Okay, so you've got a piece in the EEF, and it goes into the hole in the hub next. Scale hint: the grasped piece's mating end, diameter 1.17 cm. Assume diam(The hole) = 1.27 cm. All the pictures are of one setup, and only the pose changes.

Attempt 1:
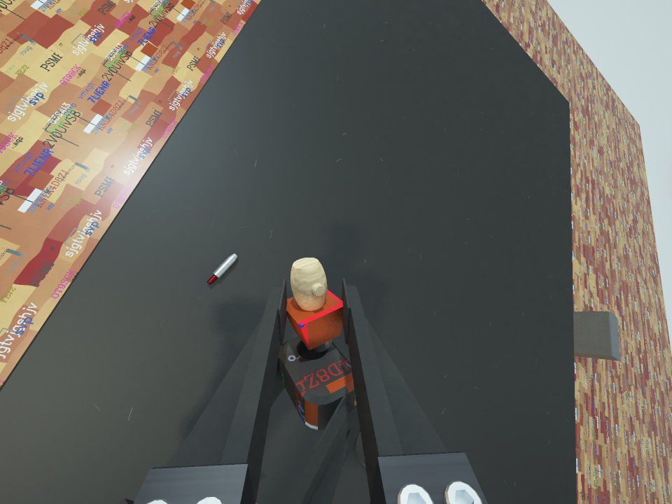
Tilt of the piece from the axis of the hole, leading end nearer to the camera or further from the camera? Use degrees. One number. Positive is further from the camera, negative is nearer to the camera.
-2
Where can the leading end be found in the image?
[318, 343]
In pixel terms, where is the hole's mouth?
[312, 347]
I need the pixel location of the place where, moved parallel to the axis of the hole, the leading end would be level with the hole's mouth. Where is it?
[318, 346]

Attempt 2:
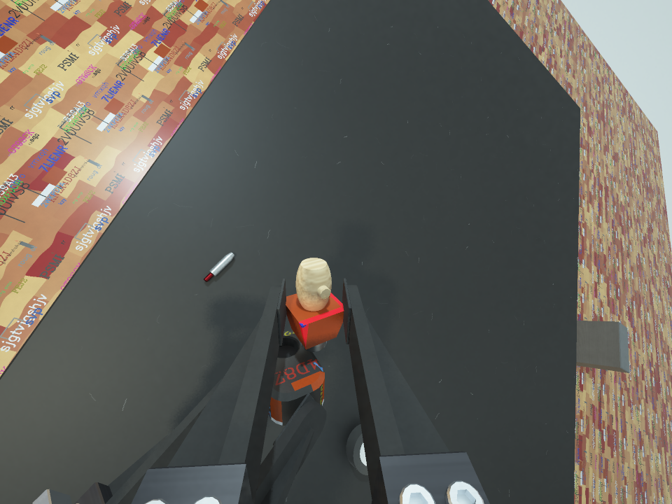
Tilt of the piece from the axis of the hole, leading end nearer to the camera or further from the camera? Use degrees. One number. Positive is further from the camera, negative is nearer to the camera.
0
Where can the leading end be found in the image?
[313, 342]
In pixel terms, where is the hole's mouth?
[284, 346]
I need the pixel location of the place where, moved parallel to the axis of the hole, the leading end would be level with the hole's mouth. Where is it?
[313, 350]

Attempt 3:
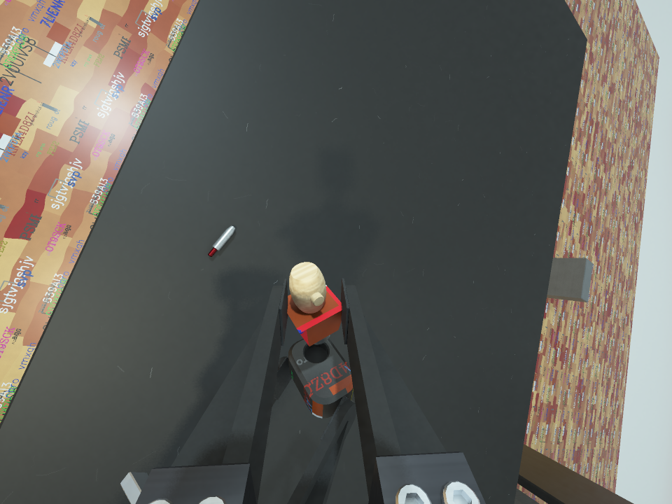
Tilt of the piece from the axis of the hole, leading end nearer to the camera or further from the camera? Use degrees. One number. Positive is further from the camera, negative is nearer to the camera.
1
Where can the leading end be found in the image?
[318, 334]
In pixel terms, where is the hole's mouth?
[316, 351]
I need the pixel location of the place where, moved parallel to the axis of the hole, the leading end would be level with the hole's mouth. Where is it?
[317, 359]
